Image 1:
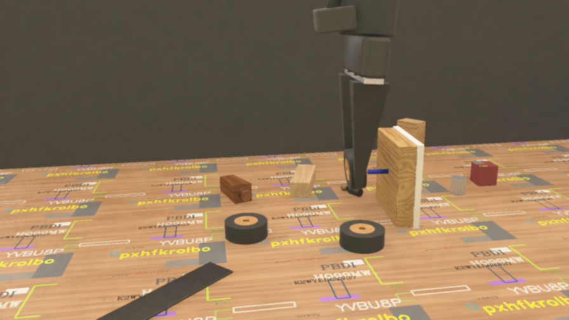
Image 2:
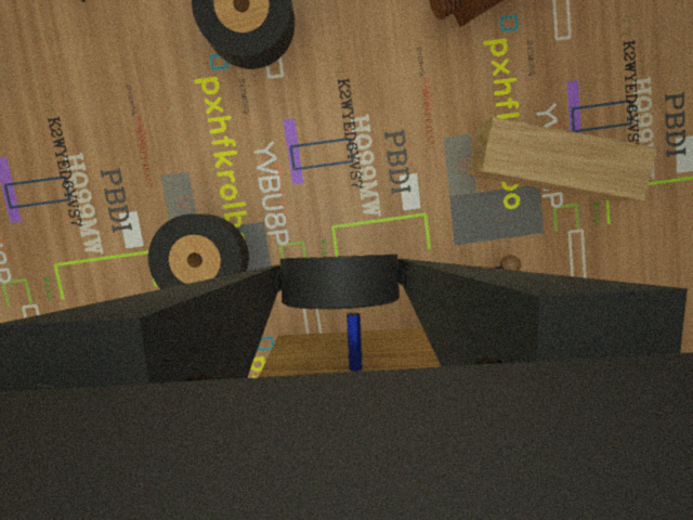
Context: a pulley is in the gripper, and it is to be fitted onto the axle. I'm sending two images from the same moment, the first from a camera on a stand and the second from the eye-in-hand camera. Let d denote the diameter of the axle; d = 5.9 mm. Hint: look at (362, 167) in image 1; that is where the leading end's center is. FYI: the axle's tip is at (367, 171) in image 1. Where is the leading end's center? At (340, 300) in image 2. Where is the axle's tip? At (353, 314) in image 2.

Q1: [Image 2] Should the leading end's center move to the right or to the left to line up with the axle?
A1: right
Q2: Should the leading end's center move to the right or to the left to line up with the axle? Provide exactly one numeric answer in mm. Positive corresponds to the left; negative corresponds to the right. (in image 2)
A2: -5
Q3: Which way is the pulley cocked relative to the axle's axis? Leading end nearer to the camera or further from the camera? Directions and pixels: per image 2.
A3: nearer
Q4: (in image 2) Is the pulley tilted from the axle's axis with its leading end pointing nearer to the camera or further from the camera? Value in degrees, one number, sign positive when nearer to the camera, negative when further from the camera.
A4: +6
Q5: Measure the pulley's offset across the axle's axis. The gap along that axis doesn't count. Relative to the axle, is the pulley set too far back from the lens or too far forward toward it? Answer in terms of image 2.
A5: Too far forward toward the lens, 7 mm.
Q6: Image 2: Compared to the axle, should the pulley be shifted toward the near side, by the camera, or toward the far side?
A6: Toward the far side, 7 mm.
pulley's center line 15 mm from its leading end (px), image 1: (349, 169)
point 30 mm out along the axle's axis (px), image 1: (342, 172)
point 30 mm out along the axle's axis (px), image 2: (350, 243)
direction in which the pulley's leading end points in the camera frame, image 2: [0.04, 1.00, 0.02]
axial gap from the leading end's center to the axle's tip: 7 mm
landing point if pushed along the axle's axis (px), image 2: (341, 319)
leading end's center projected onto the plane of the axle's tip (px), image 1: (369, 167)
